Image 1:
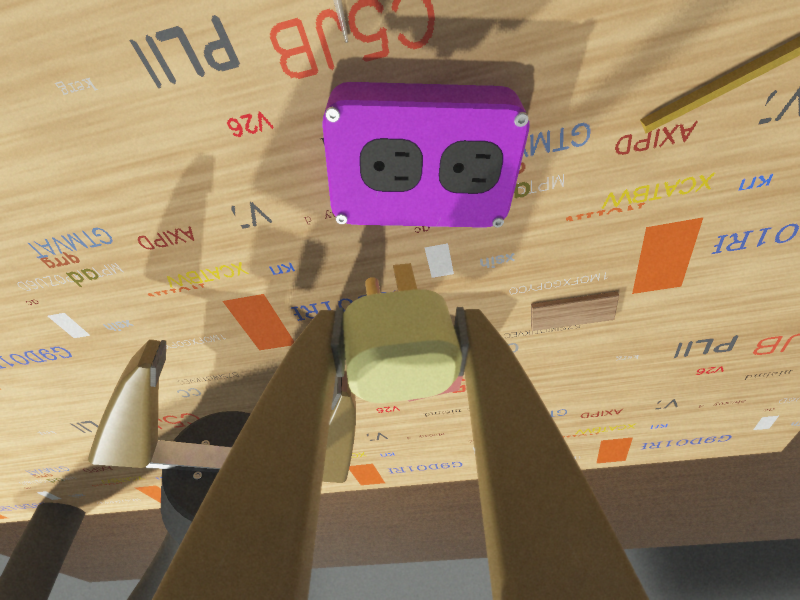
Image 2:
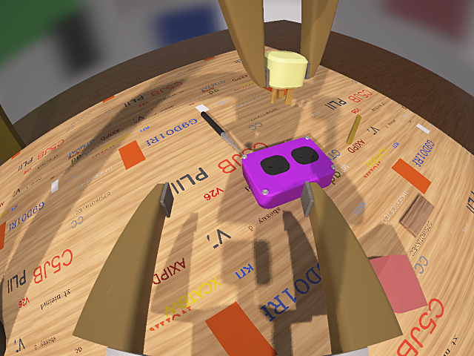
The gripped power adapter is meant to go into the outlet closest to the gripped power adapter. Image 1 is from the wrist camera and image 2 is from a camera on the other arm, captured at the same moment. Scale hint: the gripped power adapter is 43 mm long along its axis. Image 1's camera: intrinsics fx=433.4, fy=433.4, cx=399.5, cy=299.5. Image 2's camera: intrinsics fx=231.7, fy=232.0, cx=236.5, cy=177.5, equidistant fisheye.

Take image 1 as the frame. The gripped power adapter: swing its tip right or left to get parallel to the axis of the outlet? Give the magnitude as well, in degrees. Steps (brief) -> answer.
Tip at (387, 279)
30 mm back along its center line: (399, 344)
If it were straight, that would be at (386, 344)
The difference has a component of 13.8 px right
At about 3.19 px/mm, that's 13.8 / 3.19 = 4.3 mm
Its back end leans asin(4.3 / 30) = 8° that way, so its tip points left
Final answer: right, 8°
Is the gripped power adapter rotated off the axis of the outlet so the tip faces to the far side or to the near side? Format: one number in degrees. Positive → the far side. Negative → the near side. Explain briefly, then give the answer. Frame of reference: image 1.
If it were straight, the gripped power adapter would be seen about 43° from end-on
It's seen about 44° from end-on
Its back end leans 44 - 43 = 1° to the far side, so its tip points to the near side
Final answer: -1
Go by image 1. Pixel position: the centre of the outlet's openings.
(391, 166)
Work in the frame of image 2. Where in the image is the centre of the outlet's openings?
(275, 164)
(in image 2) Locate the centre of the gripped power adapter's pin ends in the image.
(278, 101)
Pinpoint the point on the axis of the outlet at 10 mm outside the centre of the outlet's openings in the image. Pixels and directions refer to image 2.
(275, 158)
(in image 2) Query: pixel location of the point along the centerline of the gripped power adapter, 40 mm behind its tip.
(285, 58)
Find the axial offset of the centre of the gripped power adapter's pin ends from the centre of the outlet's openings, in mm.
79.0 mm
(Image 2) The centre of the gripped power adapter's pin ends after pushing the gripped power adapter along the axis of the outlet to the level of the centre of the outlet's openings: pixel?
(275, 165)
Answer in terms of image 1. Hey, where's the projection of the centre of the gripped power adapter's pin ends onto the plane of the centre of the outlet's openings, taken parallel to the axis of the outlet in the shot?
(391, 169)
